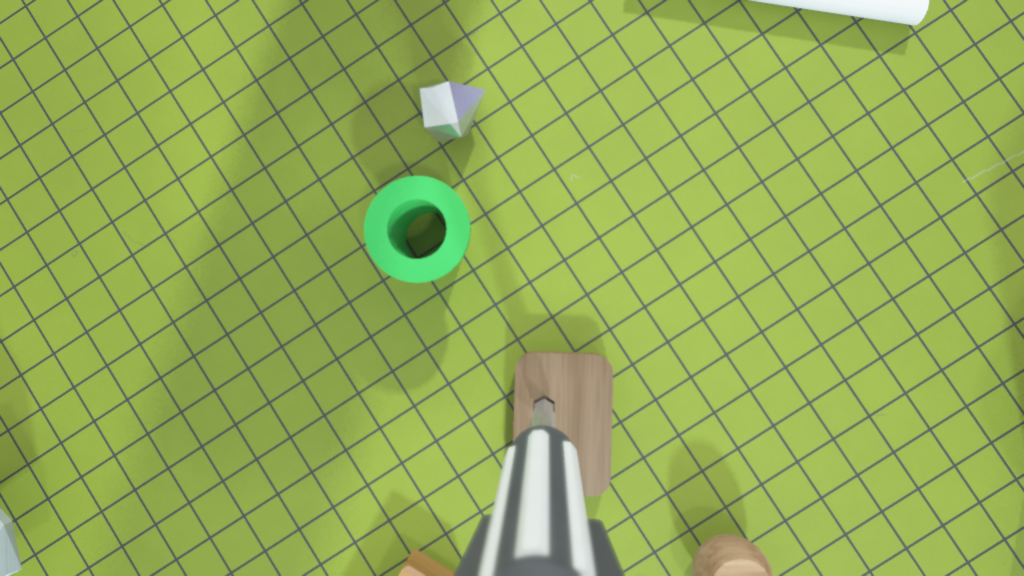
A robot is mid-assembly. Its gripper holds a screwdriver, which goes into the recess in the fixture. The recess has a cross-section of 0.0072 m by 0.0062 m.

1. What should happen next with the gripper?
Tilt the screwdriver's rear end 4.4 degrees up in the image, pivoting on its tip. Then push it straight in.
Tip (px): (543, 409)
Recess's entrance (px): (544, 407)
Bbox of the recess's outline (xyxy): [533, 396, 554, 419]
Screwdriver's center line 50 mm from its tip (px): (542, 460)
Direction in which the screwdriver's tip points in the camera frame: [0.05, -0.04, 1.00]
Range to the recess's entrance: 19.9 cm
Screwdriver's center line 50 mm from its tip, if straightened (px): (543, 443)
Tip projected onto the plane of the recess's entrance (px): (543, 407)
